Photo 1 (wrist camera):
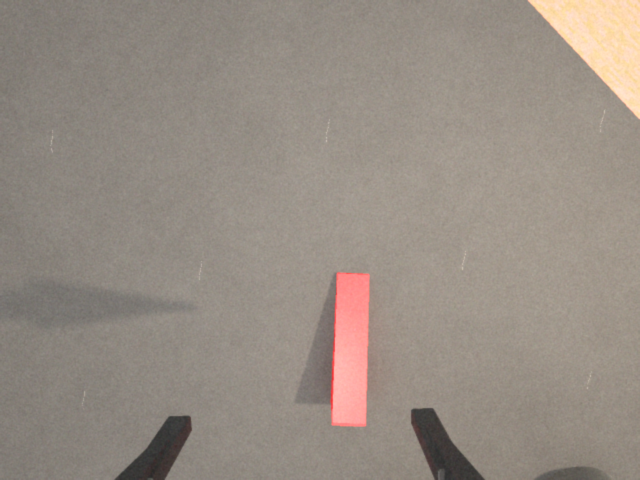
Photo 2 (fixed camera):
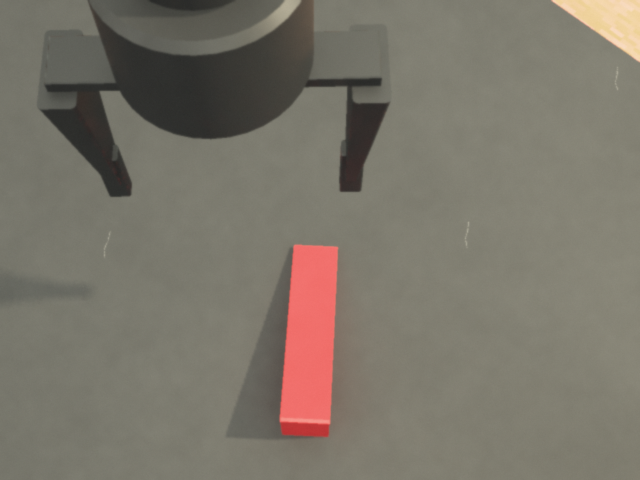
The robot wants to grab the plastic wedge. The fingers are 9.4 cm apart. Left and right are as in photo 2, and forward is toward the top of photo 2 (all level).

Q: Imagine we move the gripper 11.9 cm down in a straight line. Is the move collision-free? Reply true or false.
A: true
